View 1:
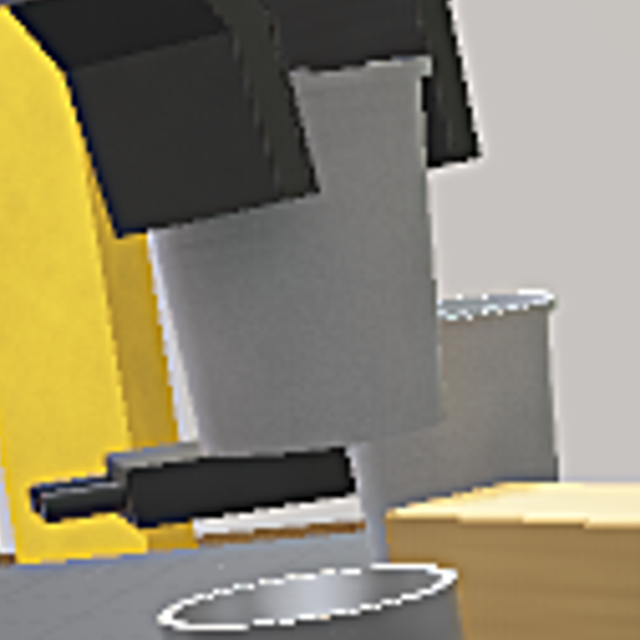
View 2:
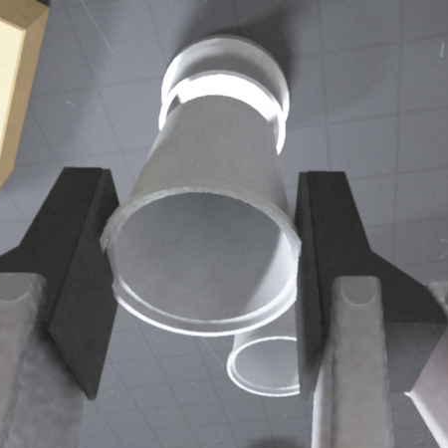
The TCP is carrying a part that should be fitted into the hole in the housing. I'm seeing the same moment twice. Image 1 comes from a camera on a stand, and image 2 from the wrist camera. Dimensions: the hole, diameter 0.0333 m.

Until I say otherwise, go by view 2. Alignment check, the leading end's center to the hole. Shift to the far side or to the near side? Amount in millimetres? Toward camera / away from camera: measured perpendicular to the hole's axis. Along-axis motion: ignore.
far side, 6 mm

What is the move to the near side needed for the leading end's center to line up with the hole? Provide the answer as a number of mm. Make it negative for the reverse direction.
-6
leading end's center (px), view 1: (324, 434)
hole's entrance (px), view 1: (308, 596)
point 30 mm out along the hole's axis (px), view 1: (270, 354)
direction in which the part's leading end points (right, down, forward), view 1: [0.11, 0.97, 0.20]
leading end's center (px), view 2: (218, 149)
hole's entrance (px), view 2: (222, 131)
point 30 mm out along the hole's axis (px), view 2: (215, 191)
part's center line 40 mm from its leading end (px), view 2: (205, 258)
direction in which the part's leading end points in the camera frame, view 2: [-0.01, -0.66, 0.75]
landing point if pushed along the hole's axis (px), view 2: (222, 112)
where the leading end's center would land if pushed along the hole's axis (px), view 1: (349, 593)

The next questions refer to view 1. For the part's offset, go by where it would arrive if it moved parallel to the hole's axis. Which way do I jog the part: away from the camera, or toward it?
away
